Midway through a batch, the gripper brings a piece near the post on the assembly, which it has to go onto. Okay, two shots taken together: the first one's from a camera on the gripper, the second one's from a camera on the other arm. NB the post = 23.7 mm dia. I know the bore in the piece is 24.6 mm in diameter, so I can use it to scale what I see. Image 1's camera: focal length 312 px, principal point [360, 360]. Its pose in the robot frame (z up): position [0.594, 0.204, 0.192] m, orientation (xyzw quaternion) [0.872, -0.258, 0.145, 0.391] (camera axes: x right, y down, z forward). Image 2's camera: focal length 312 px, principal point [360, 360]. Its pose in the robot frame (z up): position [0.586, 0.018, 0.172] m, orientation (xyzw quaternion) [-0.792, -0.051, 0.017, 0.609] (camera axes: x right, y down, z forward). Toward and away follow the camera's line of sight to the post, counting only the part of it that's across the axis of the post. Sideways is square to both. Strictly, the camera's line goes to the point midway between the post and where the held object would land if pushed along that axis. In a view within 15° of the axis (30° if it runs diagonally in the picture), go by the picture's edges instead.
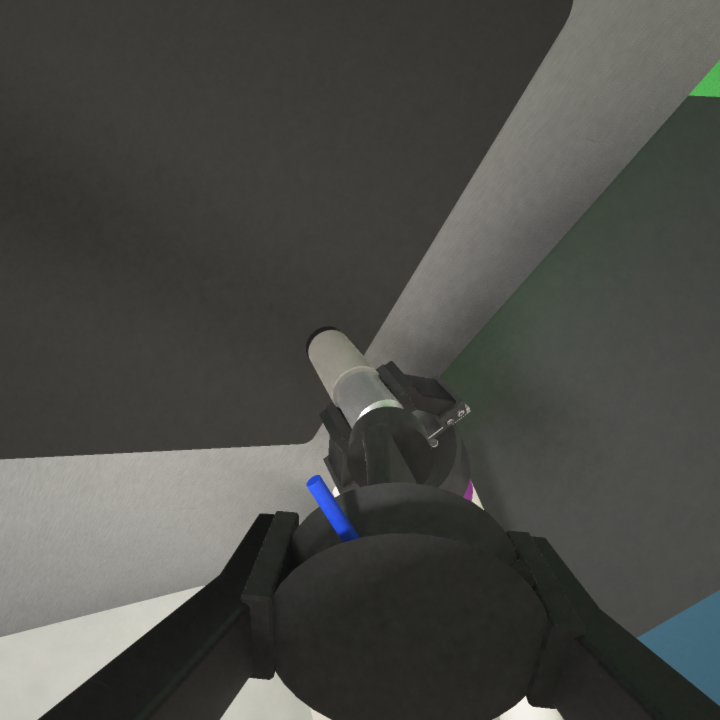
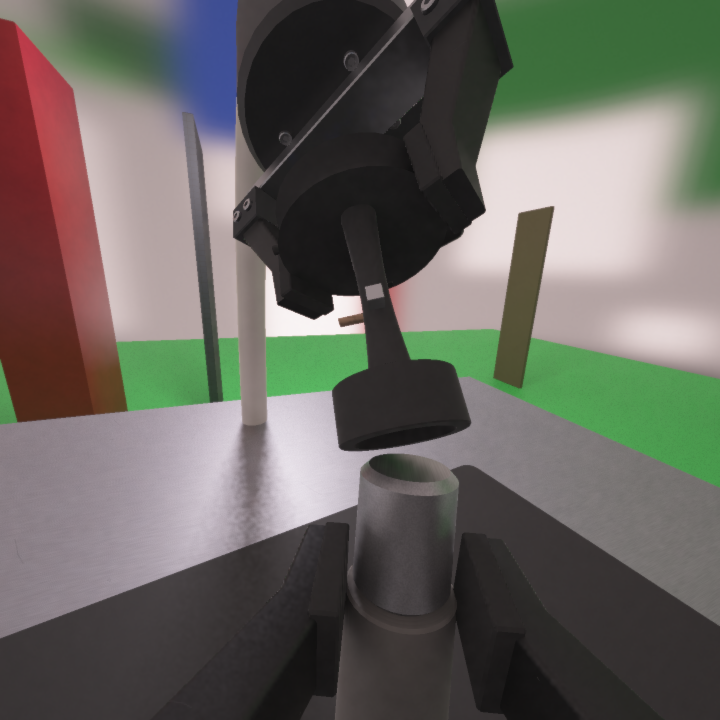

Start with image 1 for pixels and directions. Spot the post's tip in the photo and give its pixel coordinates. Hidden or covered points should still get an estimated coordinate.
[382, 425]
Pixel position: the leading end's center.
[388, 441]
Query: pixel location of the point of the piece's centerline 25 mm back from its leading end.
[391, 481]
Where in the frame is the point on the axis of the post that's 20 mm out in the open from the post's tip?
[405, 458]
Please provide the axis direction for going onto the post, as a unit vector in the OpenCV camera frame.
[-0.37, -0.44, 0.82]
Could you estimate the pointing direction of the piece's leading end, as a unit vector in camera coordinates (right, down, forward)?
[0.05, -0.28, 0.96]
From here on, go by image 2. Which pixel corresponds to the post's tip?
[409, 466]
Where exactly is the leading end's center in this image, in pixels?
[404, 438]
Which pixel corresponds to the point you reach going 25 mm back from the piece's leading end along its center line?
[384, 345]
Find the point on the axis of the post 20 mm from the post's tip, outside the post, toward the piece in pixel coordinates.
[415, 384]
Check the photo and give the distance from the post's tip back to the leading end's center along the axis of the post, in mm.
7.1
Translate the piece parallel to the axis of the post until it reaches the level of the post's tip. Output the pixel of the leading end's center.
[402, 467]
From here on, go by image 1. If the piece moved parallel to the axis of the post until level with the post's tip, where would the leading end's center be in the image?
[381, 430]
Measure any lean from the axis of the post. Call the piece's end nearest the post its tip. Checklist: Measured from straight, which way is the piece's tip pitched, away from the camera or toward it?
The tip is pitched 23° away from the camera.
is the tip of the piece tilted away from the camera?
yes
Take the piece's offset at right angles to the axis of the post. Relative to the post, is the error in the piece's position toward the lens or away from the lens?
Away from the lens
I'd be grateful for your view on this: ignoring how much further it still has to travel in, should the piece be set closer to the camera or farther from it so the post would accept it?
closer
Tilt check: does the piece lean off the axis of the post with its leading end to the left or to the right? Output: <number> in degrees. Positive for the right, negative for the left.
15
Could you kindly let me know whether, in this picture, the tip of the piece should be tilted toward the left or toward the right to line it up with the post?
The tip should be tilted toward the left.
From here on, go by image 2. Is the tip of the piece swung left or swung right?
It's swung right.
